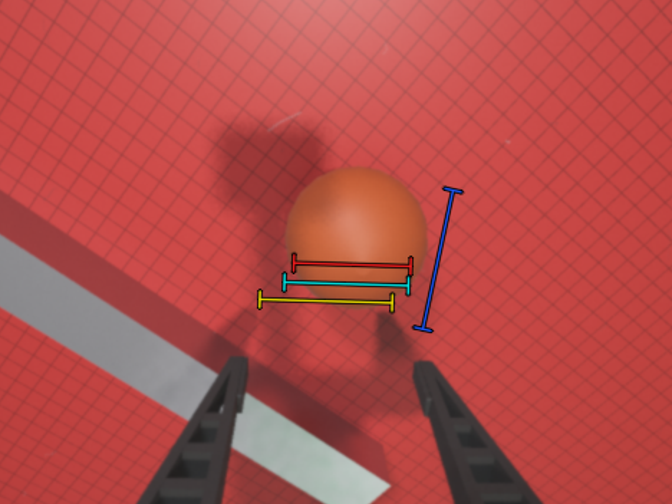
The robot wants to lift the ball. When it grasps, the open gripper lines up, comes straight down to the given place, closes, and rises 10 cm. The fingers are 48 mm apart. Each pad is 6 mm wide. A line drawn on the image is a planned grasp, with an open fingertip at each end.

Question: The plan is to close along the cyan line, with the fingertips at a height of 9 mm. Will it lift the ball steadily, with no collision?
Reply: No
